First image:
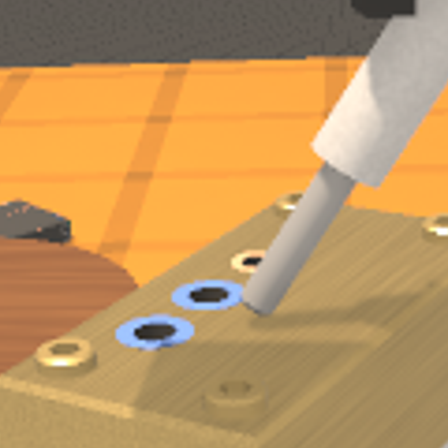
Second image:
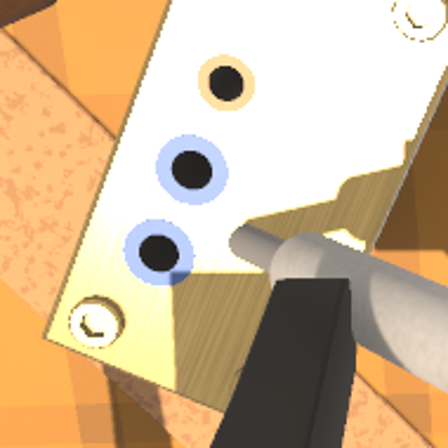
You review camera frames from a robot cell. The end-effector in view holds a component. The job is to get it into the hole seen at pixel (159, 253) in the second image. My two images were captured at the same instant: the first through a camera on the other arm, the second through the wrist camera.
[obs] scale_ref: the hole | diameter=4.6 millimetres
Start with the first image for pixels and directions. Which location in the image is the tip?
[253, 307]

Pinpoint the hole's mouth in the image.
[155, 332]

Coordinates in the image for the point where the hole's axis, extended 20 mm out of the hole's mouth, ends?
[142, 149]

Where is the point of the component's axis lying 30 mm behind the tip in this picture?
[410, 64]

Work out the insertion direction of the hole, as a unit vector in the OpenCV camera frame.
[0.06, 0.93, 0.36]

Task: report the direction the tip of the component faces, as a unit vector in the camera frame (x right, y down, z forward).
[-0.50, 0.81, 0.30]

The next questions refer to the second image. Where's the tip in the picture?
[243, 240]

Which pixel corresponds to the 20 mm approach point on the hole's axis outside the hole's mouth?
[105, 315]

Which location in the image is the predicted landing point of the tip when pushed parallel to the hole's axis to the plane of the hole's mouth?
[247, 235]

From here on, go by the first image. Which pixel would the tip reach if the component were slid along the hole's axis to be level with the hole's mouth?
[254, 323]

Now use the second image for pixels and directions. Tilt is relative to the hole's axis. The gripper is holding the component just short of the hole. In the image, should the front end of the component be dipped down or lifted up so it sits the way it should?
up

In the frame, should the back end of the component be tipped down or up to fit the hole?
down

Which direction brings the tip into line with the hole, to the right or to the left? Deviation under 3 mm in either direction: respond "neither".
Left

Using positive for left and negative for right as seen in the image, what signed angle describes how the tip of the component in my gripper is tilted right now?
33.1°

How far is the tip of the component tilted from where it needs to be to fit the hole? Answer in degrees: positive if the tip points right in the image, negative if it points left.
-33.1°

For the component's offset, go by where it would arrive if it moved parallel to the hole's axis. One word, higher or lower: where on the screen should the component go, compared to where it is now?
lower

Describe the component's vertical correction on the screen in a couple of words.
Move it down

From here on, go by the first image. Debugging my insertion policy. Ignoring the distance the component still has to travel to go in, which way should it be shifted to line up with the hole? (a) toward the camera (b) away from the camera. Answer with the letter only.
a

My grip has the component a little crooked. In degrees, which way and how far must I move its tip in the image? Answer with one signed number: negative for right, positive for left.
-33.5°
